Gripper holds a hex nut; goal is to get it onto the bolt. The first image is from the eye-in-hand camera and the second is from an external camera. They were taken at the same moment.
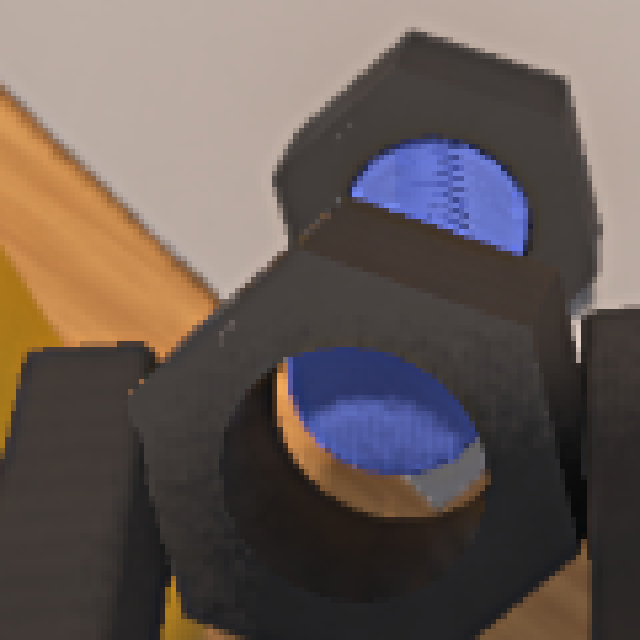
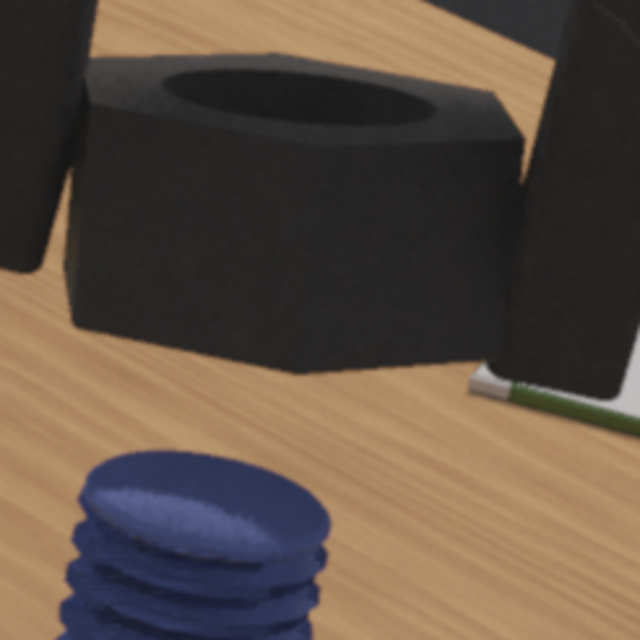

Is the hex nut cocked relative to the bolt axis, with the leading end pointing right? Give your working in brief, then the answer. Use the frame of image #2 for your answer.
Leading end at (276, 316)
10 mm back along its center line: (293, 155)
If it were straight, that would be at (306, 161)
The difference has a component of 14.1 px left
At about 16.67 px/mm, that's 14.1 / 16.67 = 0.8 mm
Its rear end leans asin(0.8 / 10) = 5° that way, so its leading end points right
So: Yes
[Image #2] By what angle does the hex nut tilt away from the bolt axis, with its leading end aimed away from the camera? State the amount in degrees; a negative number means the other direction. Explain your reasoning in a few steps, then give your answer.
Leading end at (276, 316)
10 mm back along its center line: (293, 155)
If it were straight, that would be at (306, 161)
The difference has a component of 4.1 px away from the camera
At about 4.69 px/mm, that's 4.1 / 4.69 = 0.9 mm
Its rear end leans asin(0.9 / 10) = 5° that way, so its leading end points towards the camera
So: -5
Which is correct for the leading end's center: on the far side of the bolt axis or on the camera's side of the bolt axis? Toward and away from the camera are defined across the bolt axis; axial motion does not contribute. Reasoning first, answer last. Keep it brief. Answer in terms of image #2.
Image #2: leading end at (276, 316), bolt at (209, 495)
Image #1: leading end at (398, 402), bolt at (392, 381)
Let g be the gap along the axis, d the offset away from image #2's camera, and s the offset to the right in image #2
s ≈ 2.0 mm
In image #2 it looks 11.5 mm out along the axis: 0.93 g + 0.36 d = 11.5
In image #1 it looks 1.3 mm out along the axis: 0.41 g - 0.85 d - 0.33 s = 1.3
Solving: g = 11.2 mm, d = 3.1 mm
So: Far side
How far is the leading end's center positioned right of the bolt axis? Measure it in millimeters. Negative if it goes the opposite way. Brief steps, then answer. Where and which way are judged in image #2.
Leading end at (276, 316), bolt at (209, 495)
Gap along the axis ≈ 11.1 mm
Pushed straight on, it lands at (244, 483)
Its miss has a component of 32.4 px right
Scale that way ≈ 16.3 px/mm
Offset = 32.4 / 16.3 = 2.0 mm
So: 2.0
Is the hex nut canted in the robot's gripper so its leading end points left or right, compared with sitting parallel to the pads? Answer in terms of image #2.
Right
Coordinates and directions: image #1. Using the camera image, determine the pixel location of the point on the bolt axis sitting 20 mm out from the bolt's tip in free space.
(357, 507)
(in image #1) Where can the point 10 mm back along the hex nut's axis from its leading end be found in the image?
(365, 455)
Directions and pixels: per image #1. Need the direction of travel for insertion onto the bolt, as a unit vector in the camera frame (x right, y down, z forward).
[-0.03, -0.31, 0.95]
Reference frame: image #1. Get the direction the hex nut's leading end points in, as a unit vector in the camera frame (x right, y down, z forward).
[0.06, -0.23, 0.97]
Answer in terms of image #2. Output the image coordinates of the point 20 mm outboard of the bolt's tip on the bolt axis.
(267, 187)
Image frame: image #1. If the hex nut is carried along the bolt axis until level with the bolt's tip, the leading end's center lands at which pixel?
(415, 339)
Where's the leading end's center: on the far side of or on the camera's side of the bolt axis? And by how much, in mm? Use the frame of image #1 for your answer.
3.6 mm to the camera's side
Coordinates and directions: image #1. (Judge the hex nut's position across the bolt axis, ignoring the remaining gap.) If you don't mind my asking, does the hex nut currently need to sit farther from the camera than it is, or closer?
farther
